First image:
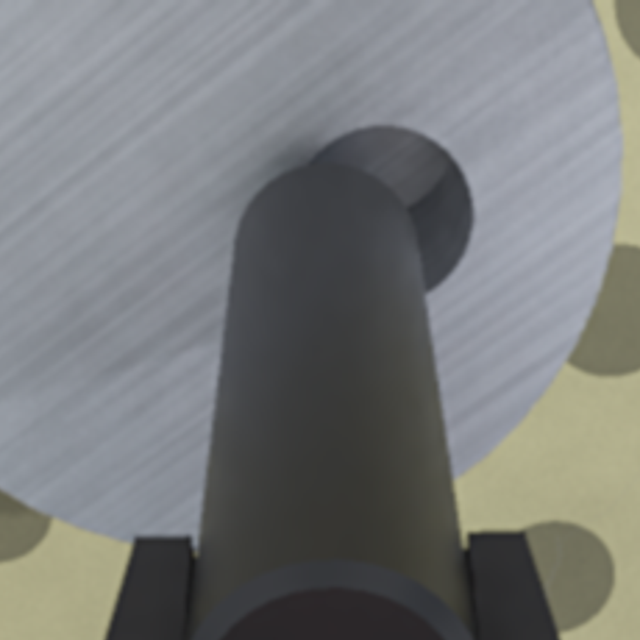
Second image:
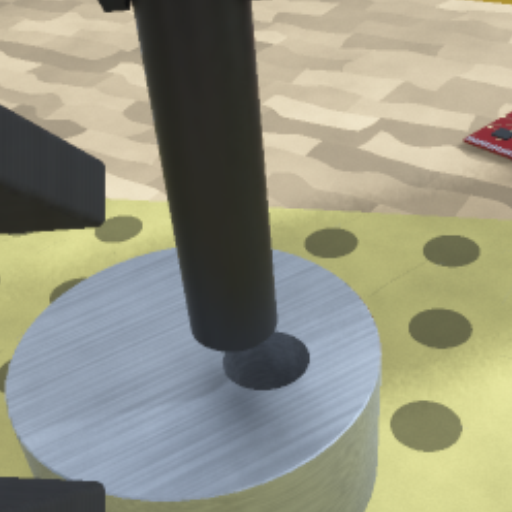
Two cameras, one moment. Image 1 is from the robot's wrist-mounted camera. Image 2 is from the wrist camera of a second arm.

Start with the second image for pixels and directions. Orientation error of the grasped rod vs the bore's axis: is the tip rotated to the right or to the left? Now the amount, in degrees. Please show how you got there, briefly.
Tip at (234, 326)
50 mm back along its center line: (210, 146)
If it were straight, that would be at (210, 146)
The difference has a component of 0.0 px to the left
At about 4.73 px/mm, that's 0.0 / 4.73 = 0.0 mm
Its rear end leans asin(0.0 / 50) = 0° that way
=> 0°
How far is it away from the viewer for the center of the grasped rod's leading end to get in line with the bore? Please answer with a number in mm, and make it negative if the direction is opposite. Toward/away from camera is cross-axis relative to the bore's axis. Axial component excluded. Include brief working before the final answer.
The second image: tip at (234, 326), bore at (265, 359)
The first image: tip at (325, 251), bore at (382, 218)
Let g be the gap along the axis, d the offset away from the second image's camera, and s the offset to the right in the second image
s ≈ -7.1 mm
In the second image it looks 9.1 mm out along the axis: 0.74 g + 0.67 d + 0.02 s = 9.1
In the first image it looks 3.1 mm out along the axis: 0.29 g - 0.95 d - 0.07 s = 3.1
Solving: g = 11.7 mm, d = 0.8 mm
=> -0.8
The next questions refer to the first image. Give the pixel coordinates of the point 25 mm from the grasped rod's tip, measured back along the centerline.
(326, 324)
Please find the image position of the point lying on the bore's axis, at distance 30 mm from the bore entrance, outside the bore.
(390, 298)
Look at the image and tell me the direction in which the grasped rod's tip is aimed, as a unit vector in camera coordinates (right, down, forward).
[0.00, -0.51, 0.86]
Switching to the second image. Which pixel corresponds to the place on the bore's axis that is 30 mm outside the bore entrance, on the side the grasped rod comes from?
(256, 266)
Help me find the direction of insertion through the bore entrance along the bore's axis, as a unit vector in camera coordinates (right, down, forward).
[0.12, 0.72, 0.68]
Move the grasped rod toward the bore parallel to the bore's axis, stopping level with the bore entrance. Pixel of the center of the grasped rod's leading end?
(238, 360)
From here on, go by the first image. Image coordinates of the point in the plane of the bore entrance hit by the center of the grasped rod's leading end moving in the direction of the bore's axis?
(325, 222)
